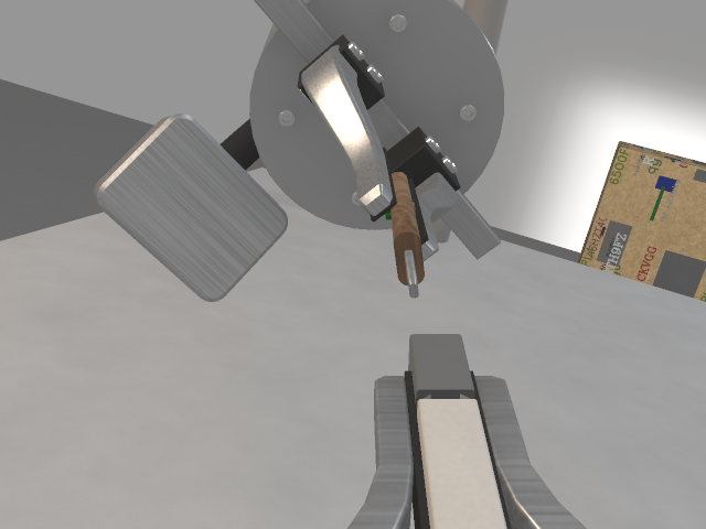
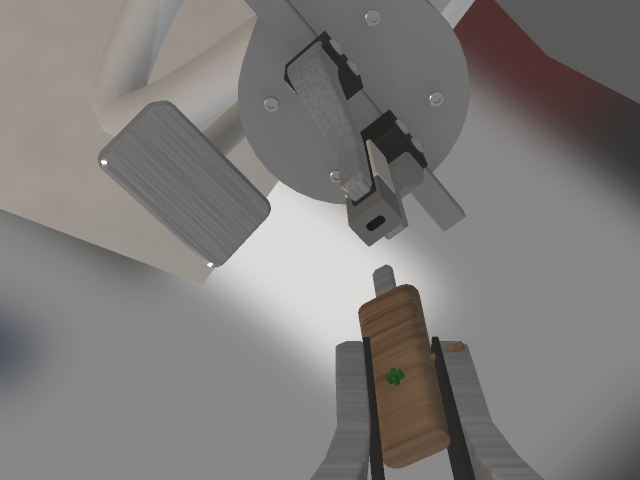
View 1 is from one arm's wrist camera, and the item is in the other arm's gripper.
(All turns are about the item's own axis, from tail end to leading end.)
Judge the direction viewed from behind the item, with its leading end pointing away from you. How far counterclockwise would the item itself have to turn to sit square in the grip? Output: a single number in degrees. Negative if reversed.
-32
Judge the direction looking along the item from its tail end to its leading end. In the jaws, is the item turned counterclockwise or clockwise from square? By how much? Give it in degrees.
Counterclockwise, 32°
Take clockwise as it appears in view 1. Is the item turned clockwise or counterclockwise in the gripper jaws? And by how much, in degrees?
Clockwise, 32°
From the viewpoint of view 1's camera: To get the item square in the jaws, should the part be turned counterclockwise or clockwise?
Counterclockwise
